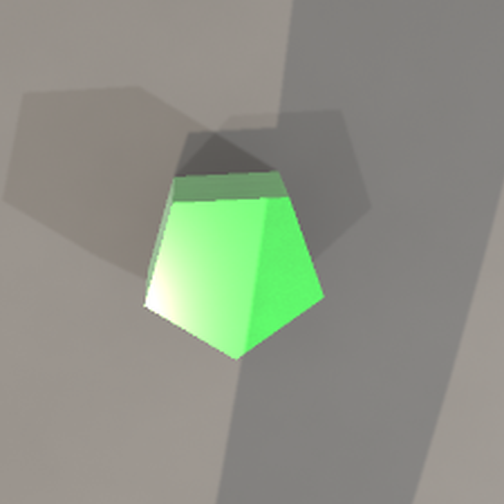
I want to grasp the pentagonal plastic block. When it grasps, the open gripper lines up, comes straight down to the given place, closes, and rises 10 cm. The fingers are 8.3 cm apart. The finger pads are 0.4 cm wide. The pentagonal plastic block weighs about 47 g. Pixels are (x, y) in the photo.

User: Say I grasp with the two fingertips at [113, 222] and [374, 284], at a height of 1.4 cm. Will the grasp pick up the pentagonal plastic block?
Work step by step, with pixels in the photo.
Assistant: Way in: clear.
The fingers overlap it by 1.4 cm from their tips.
Width at the pads: 4.9 cm
Once gripped, the pads press on it about 10° from head-on.
Weight: about 47 g
Center of mass: [230, 257], 0.3 cm horizontally from the middle of where it's gripped
The pads can hold that.
Answer: Yes
